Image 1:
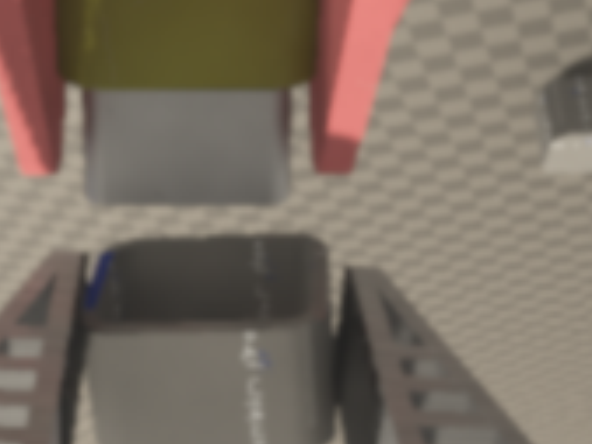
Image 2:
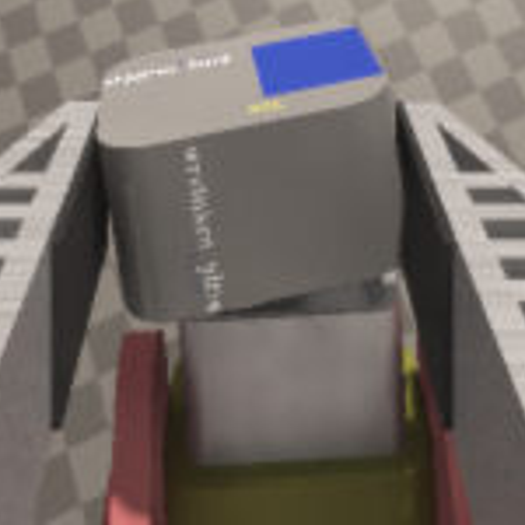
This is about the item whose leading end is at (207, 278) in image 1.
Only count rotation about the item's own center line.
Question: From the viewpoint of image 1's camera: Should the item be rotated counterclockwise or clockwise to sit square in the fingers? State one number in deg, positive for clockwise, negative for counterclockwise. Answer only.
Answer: -6
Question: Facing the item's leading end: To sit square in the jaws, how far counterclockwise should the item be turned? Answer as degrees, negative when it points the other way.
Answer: 6
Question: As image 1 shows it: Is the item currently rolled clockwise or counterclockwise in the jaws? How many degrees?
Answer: Clockwise, 6°
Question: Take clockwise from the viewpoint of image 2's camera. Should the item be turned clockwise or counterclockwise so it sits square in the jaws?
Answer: Clockwise
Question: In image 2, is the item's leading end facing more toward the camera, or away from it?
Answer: Away
